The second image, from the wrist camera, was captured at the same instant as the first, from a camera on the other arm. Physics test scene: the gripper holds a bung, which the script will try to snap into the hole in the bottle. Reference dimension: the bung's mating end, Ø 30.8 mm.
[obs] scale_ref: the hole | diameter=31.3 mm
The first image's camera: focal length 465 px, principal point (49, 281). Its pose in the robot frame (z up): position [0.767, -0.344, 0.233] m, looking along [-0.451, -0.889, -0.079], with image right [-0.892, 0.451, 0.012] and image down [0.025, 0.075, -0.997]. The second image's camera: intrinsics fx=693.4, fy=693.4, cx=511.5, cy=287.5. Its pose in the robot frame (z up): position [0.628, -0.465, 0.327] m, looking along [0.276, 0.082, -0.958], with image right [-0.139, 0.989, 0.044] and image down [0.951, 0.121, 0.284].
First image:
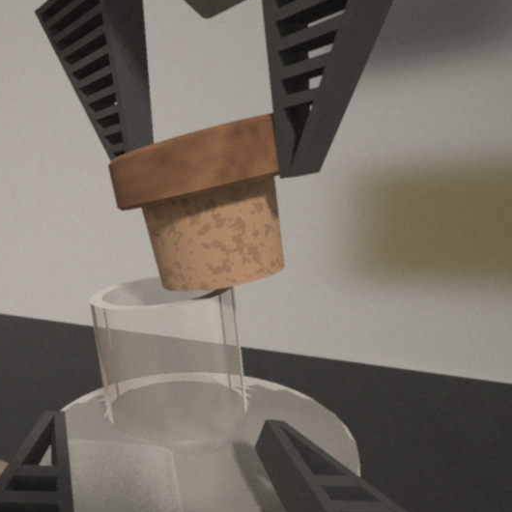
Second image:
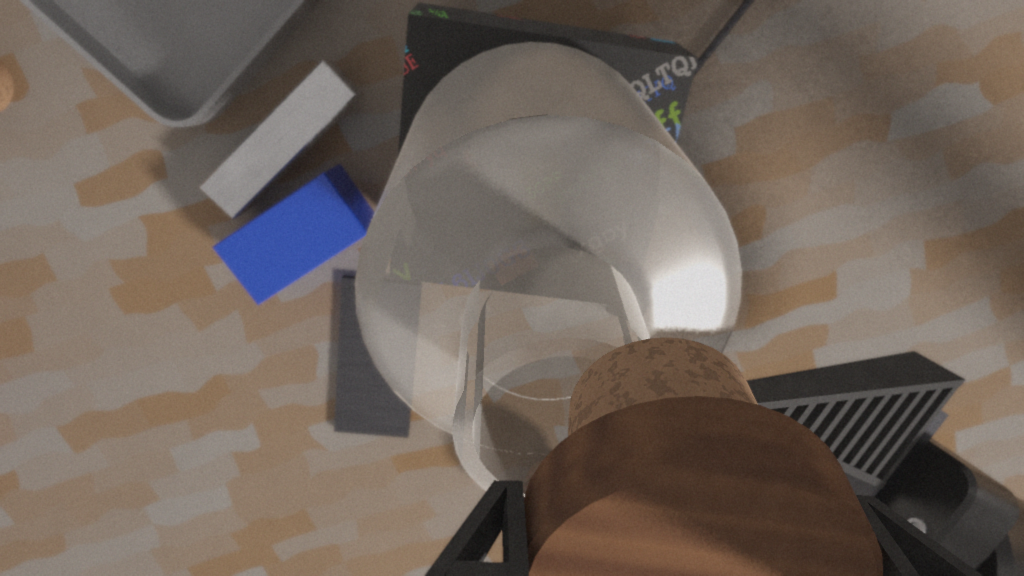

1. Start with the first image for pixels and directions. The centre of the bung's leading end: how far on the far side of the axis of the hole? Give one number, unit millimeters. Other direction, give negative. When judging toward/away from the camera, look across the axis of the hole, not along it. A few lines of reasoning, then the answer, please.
The first image: leading end at (220, 275), hole at (158, 290)
The second image: leading end at (658, 411), hole at (563, 432)
Let g be the gap along the axis, d the offset away from the first image's camera, and s the offset to the right in the first image
s ≈ 15.9 mm
In the first image it looks 1.9 mm out along the axis: 0.98 g + 0.22 d - 0.01 s = 1.9
In the second image it looks -1.6 mm out along the axis: 0.65 g - 0.65 d - 0.4 s = -1.6
Solving: g = 3.1 mm, d = -4.3 mm
Final answer: -4.3
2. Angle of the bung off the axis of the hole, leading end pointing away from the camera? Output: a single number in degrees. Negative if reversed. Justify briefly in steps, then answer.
If it were straight, the bung would be seen about 78° from end-on
It's seen about 78° from end-on
Its rear end leans 78 - 78 = 0°
Final answer: 0
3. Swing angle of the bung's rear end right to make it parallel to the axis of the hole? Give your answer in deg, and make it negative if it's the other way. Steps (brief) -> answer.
Leading end at (220, 275)
30 mm back along its center line: (197, 156)
If it were straight, that would be at (207, 154)
The difference has a component of 9.5 px left
At about 4.38 px/mm, that's 9.5 / 4.38 = 2.2 mm
Its rear end leans asin(2.2 / 30) = 4° that way, so its leading end points right
Final answer: 4
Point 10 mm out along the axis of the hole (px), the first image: (153, 254)
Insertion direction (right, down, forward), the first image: [0.17, 0.97, 0.17]
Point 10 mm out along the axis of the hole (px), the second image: (568, 473)
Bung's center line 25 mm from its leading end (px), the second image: (684, 536)
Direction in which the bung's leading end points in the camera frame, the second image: [0.05, -0.51, 0.86]
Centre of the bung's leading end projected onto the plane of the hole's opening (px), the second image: (655, 399)
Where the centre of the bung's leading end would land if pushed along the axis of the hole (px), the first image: (221, 286)
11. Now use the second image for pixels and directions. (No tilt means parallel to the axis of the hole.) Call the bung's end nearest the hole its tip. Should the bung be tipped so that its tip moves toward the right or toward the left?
Its tip should move toward the left.
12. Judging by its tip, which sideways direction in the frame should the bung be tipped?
Left
